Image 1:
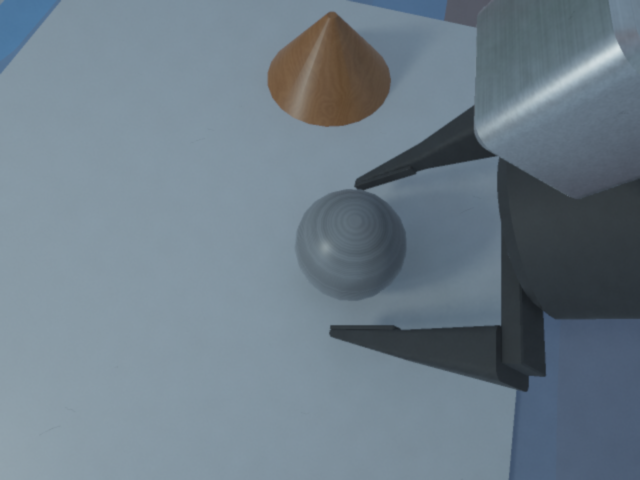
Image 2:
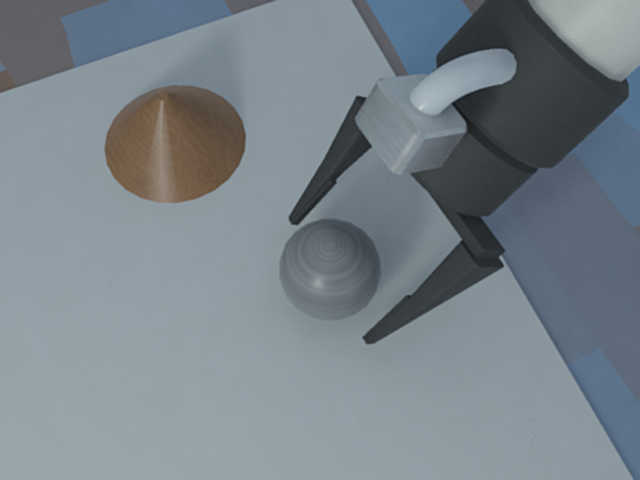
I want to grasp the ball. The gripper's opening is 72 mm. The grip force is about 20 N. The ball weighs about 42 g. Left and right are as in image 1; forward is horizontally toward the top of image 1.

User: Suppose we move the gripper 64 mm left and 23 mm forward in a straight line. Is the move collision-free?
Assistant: Yes.
